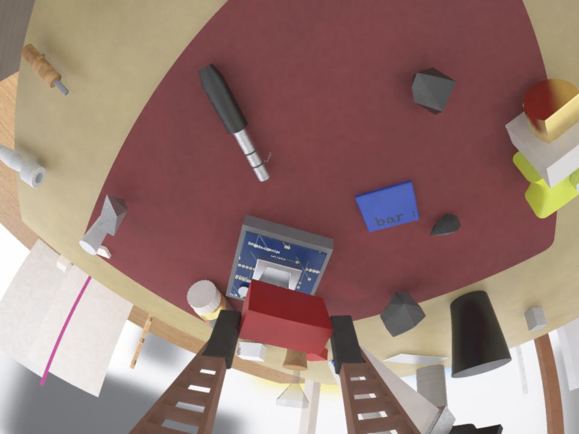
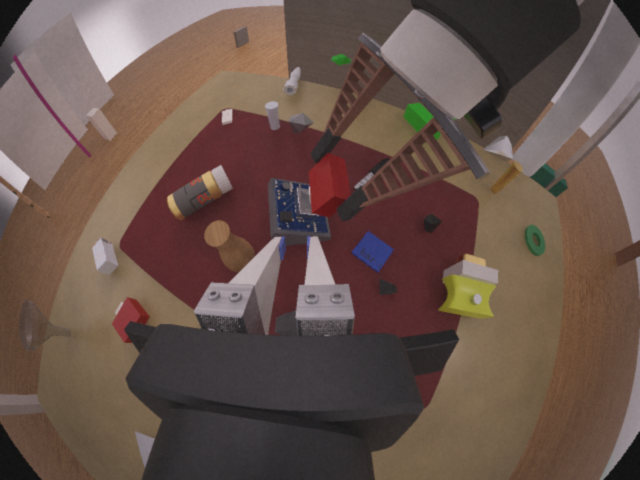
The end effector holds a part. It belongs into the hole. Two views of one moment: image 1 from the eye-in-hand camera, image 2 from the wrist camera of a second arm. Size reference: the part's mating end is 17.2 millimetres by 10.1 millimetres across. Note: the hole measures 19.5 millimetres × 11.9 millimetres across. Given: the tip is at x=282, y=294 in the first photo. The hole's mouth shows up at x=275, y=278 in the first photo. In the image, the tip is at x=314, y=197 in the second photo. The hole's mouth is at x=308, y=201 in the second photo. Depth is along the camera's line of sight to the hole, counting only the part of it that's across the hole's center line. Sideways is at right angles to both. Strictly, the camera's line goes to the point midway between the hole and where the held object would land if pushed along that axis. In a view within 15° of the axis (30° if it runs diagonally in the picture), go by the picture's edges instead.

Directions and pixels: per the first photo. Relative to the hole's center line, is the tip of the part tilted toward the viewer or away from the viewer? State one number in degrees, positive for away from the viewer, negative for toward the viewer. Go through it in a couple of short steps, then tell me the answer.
If it were straight, the part would be seen about 36° from end-on
It's seen about 32° from end-on
Its rear end leans 36 - 32 = 4° toward the viewer, so its tip points away from the viewer
So: 4

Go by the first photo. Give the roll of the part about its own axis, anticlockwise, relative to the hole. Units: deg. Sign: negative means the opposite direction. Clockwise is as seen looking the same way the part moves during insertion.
-3

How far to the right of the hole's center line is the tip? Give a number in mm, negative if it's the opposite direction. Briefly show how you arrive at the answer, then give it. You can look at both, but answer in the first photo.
Tip at x=282, y=294, hole at x=275, y=278
Gap along the axis ≈ 13.1 mm
Pushed straight in, it lands at x=282, y=282
Its miss has a component of 7.3 px to the right
Scale that way ≈ 1.67 px/mm
Offset = 7.3 / 1.67 = 4.4 mm
So: 4.4

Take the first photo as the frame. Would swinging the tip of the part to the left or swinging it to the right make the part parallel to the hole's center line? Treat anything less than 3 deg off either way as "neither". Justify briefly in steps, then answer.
Tip at x=282, y=294
30 mm back along its center line: x=285, y=328
If it were straight, that would be at x=281, y=331
The difference has a component of 4.4 px to the right
At about 2.18 px/mm, that's 4.4 / 2.18 = 2.0 mm
Its rear end leans asin(2.0 / 30) = 4° that way, so its tip points to the left
So: right

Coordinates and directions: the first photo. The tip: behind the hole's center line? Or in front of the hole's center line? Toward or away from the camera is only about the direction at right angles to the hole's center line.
behind

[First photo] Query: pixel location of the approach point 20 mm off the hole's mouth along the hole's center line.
x=274, y=298

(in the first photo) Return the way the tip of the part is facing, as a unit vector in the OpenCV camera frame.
[-0.07, -0.25, 0.97]

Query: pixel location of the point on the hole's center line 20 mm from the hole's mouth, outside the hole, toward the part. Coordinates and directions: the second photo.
x=318, y=188

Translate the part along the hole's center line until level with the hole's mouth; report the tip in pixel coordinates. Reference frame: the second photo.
x=307, y=205

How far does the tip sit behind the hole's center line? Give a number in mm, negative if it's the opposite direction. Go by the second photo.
-4.5

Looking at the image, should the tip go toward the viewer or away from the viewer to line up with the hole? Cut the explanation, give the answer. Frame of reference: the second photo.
away
